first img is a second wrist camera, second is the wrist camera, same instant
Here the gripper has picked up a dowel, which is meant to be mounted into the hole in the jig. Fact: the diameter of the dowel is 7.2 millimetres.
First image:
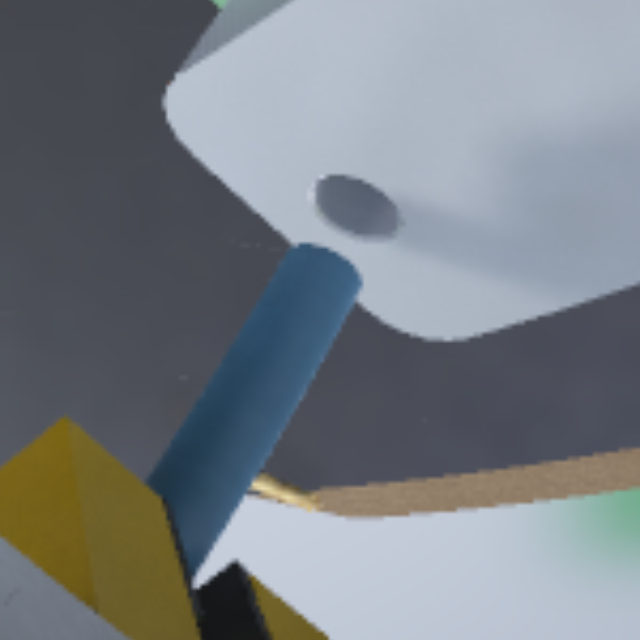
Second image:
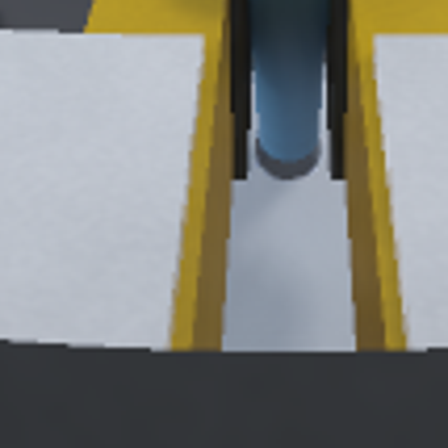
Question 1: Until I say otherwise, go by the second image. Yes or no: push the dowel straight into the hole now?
Yes. It's lined up and straight, so push it straight in.
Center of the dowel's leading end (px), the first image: (323, 271)
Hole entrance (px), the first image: (354, 209)
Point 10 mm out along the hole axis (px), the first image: (307, 296)
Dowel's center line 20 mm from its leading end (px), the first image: (212, 462)
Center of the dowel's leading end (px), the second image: (288, 132)
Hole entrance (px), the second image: (288, 147)
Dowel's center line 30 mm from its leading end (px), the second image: (288, 42)
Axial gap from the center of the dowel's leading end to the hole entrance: 7.2 mm
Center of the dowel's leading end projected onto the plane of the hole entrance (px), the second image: (288, 149)
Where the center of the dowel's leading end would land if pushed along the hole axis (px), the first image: (357, 209)
